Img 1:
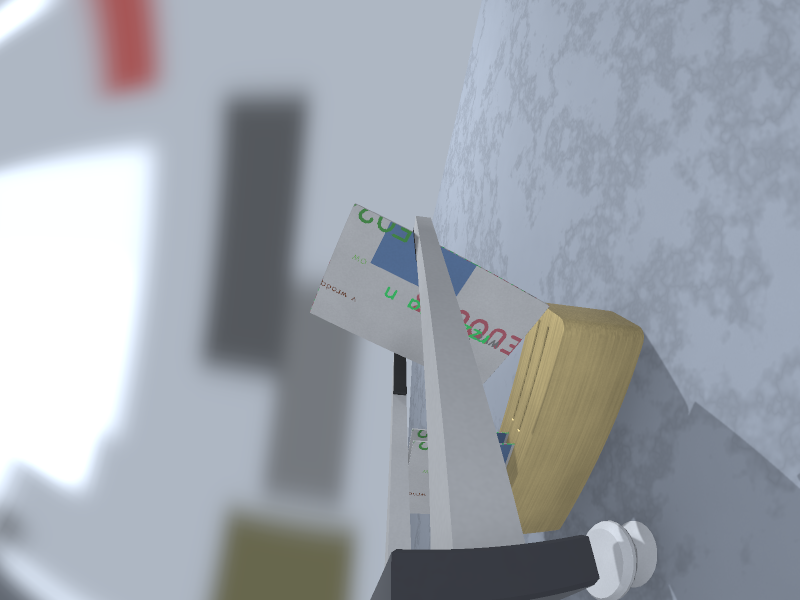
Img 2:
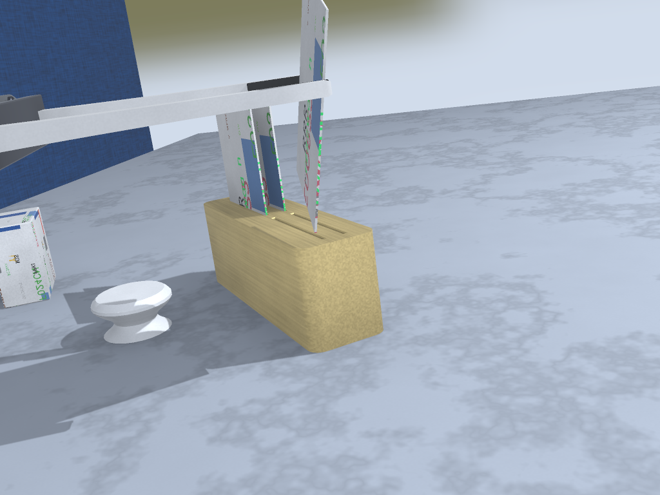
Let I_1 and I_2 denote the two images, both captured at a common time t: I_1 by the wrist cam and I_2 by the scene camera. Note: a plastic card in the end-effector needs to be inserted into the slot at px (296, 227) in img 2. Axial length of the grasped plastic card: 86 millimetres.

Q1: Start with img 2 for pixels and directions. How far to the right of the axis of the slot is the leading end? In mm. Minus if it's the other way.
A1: 5.6
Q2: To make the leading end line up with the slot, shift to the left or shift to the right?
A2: Left
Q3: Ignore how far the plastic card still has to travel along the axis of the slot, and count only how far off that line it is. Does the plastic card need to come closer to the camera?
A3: No.
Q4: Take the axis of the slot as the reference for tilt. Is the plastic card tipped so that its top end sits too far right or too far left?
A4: right
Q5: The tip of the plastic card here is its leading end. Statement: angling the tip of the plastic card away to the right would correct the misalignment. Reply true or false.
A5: true
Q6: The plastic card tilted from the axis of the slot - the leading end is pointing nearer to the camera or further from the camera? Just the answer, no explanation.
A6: Further
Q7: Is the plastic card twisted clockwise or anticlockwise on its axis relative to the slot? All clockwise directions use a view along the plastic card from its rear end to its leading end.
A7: Clockwise
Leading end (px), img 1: (511, 351)
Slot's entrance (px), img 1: (533, 382)
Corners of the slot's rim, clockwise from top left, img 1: (547, 329), (548, 330), (519, 429), (518, 427)
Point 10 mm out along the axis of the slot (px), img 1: (514, 381)
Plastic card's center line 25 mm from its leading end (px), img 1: (463, 327)
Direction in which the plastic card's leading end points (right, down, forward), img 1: [0.89, 0.43, 0.12]
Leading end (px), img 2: (305, 199)
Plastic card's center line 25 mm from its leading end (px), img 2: (308, 145)
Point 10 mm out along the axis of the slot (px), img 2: (293, 205)
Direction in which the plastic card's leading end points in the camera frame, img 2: [-0.06, 0.84, 0.55]
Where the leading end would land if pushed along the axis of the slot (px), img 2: (310, 233)
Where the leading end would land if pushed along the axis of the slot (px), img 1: (541, 353)
